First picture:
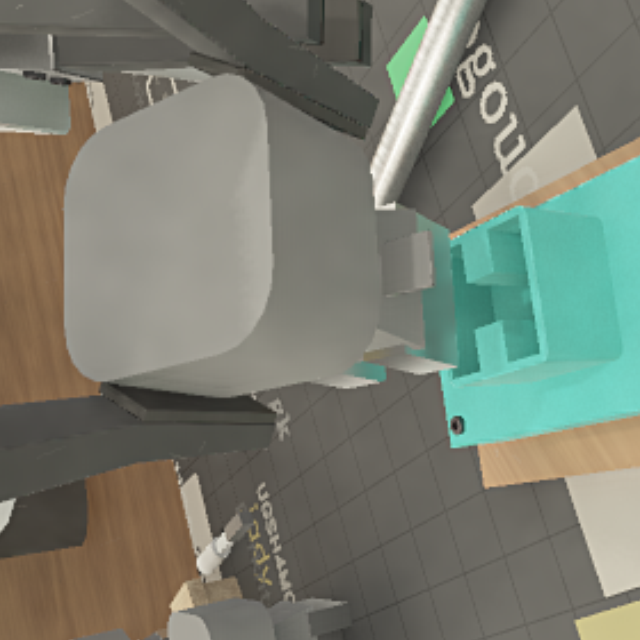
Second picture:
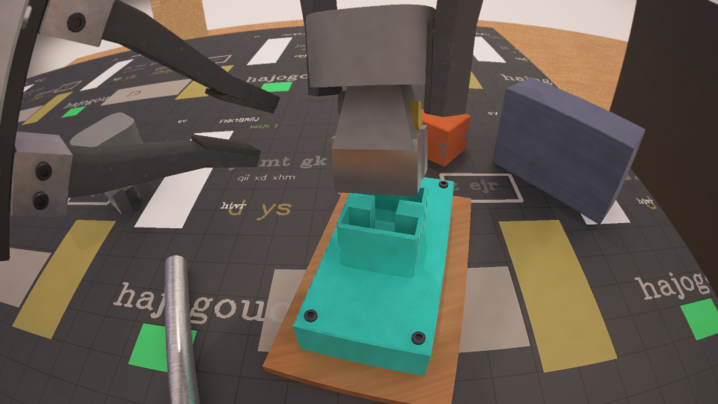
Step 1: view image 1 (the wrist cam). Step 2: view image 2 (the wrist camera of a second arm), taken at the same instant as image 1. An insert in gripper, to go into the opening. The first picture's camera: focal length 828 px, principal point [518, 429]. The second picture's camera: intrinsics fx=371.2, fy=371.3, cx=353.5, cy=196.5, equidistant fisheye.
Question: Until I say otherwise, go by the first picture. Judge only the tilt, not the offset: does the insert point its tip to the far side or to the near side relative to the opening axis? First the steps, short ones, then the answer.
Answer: If it were straight, the insert would be seen about 55° from end-on
It's seen about 39° from end-on
Its tail end leans 55 - 39 = 16° to the near side, so its tip points to the far side
Final answer: Far side
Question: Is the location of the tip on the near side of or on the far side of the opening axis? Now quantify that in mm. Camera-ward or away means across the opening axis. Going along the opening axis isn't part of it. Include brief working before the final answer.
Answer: The first picture: tip at [400, 312], opening at [483, 301]
The second picture: tip at [384, 182], opening at [385, 204]
Let g be the gap along the axis, d the offset away from the first picture's camera, and s the offset downward in the first picture
s ≈ 2.7 mm
In the first picture it looks 16.8 mm out along the axis: 0.75 g + 0.66 d - 0.01 s = 16.8
In the second picture it looks 7.9 mm out along the axis: 0.75 g - 0.59 d - 0.29 s = 7.9
Solving: g = 16.7 mm, d = 6.5 mm
Final answer: Far side, 6.5 mm
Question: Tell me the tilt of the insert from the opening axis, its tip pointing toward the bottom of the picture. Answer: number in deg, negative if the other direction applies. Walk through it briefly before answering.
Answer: Tip at [400, 312]
50 mm back along its center line: [196, 245]
If it were straight, that would be at [142, 308]
The difference has a component of 62.5 px toward the top of the picture
At about 6.6 px/mm, that's 62.5 / 6.6 = 9.5 mm
Its tail end leans asin(9.5 / 50) = 11° that way, so its tip points toward the bottom of the picture
Final answer: +11
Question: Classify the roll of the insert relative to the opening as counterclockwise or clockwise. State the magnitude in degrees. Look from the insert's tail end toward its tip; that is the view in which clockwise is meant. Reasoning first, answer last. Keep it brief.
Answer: Across its tip, its midline runs from [396, 250] to [404, 375]
Matched to the opening, that would run from [395, 251] to [404, 375]
So it's rolled about 1° clockwise
Final answer: Clockwise, 1°
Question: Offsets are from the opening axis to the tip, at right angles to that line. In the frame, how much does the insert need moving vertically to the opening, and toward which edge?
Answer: 2.7 mm, toward the top edge
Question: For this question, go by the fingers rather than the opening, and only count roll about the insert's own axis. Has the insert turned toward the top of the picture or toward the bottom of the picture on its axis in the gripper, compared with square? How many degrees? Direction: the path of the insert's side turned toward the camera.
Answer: Up, 31°
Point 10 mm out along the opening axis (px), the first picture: [446, 300]
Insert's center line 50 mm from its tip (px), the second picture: [378, 36]
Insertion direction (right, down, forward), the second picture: [0.04, 0.77, 0.64]
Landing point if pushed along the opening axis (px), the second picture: [383, 216]
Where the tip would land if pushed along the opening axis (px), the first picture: [463, 313]
